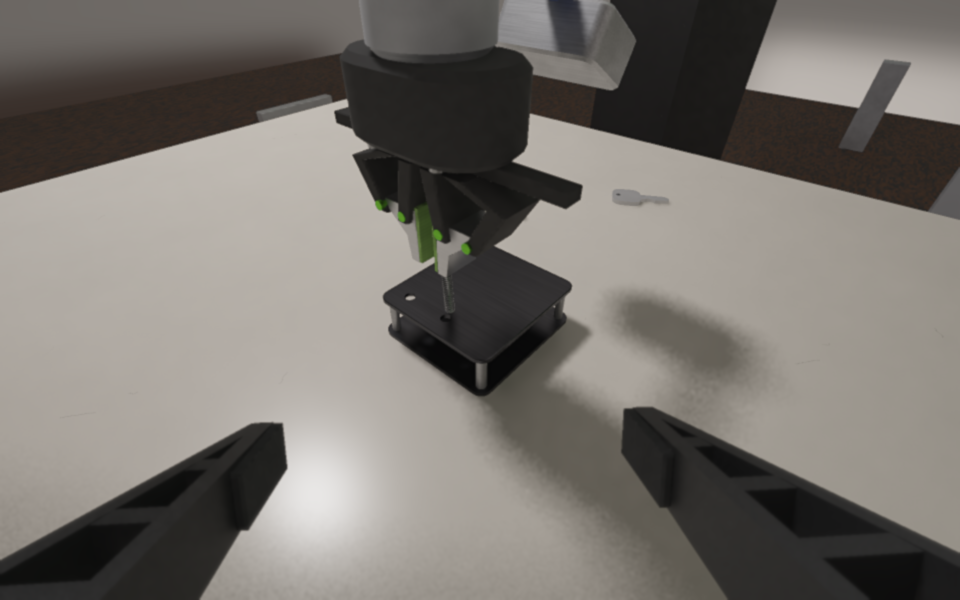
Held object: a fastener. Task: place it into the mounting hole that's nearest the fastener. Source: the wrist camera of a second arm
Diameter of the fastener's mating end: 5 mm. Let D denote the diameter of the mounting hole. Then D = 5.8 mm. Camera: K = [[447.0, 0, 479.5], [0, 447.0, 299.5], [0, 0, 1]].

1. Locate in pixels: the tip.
(450, 310)
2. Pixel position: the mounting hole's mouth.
(445, 318)
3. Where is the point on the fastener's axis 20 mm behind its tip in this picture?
(446, 277)
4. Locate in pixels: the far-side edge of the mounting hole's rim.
(445, 314)
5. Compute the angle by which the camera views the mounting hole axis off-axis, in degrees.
48°
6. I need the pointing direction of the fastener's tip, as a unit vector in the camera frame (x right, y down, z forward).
[0.04, 0.80, 0.60]
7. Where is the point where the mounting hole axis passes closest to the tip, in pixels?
(445, 315)
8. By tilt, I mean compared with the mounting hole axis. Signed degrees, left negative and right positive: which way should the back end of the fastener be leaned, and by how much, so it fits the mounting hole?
+2°
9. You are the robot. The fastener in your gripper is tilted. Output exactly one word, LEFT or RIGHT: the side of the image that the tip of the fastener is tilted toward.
RIGHT
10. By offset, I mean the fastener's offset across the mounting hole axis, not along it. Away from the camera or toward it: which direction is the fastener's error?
Away from the camera.
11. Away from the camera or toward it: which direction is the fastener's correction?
Toward the camera.
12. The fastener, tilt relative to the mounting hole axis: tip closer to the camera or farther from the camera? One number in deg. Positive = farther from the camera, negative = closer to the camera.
-3
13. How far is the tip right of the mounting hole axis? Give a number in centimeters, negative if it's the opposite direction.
+0.2
